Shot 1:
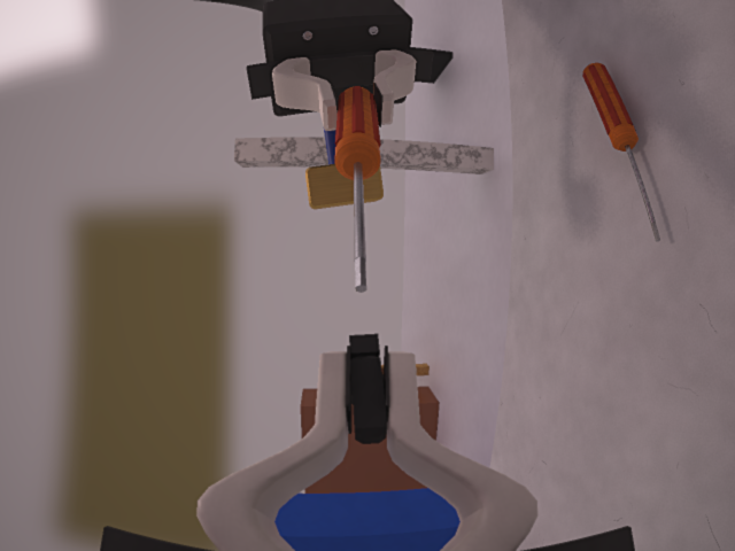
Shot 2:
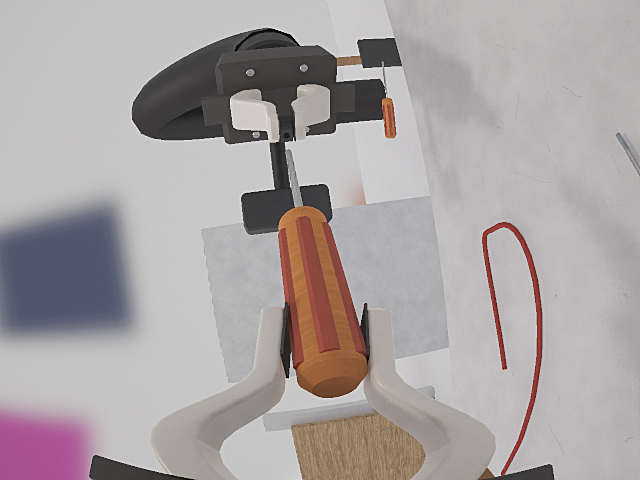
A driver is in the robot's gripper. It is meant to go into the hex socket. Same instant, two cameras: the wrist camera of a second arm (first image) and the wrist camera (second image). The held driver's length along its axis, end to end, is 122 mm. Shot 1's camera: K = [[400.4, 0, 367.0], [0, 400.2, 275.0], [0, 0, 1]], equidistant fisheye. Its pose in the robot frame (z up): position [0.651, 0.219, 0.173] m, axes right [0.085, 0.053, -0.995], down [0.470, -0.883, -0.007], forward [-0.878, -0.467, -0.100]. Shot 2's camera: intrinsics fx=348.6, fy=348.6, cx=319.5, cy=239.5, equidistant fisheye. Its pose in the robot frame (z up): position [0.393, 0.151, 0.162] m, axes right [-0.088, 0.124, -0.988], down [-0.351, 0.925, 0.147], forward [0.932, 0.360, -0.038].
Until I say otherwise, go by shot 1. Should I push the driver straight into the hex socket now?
Not yet. Tilt the driver's back end 2 degrees left, pivoting on its leading end. Turn it 4 degrees counterclockwise, as seen from its back end. Move the driver 2.7 mm away from the camera. Then guide it straight in.
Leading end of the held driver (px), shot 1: x=361, y=289
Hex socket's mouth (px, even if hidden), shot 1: x=363, y=342
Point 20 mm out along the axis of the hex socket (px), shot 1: x=358, y=279
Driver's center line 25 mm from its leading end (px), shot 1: x=359, y=224
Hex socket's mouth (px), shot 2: x=286, y=135
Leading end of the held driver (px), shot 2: x=288, y=151
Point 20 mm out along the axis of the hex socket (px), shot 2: x=287, y=151
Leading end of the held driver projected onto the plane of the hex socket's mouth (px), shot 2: x=287, y=140
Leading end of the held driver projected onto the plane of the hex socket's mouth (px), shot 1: x=364, y=336
